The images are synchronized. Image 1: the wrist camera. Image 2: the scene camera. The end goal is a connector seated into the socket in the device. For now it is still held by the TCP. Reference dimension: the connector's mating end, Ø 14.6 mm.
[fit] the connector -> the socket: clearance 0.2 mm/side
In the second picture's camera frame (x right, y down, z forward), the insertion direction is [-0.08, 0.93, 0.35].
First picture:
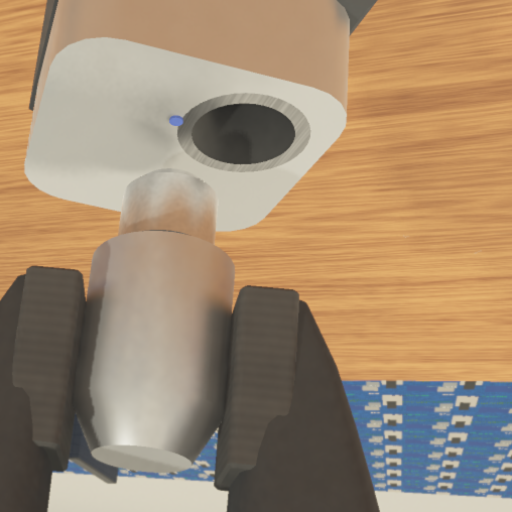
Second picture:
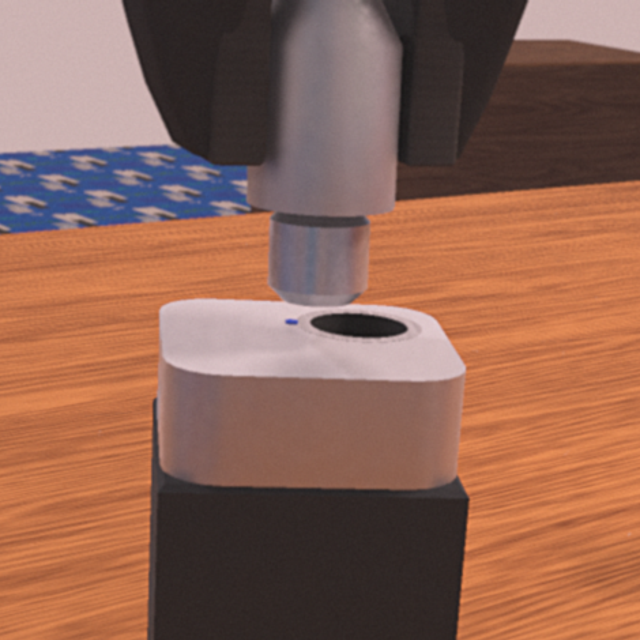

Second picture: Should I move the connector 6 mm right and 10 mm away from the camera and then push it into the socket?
Not yet. Swing the connector's back end 2° towards the camera, pivoting on its tip. Then make that move, and push it straight in.
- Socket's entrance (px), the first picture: (242, 135)
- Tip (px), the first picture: (171, 188)
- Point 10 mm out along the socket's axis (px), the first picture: (238, 194)
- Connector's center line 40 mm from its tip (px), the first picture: (144, 434)
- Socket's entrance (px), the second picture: (359, 325)
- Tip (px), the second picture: (317, 300)
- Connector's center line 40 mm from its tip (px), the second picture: (327, 17)
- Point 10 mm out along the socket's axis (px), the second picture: (363, 261)
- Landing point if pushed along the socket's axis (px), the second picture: (314, 338)
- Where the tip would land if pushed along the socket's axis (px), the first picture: (175, 155)
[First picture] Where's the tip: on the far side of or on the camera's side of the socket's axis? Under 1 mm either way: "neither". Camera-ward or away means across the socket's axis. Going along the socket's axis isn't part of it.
Far side
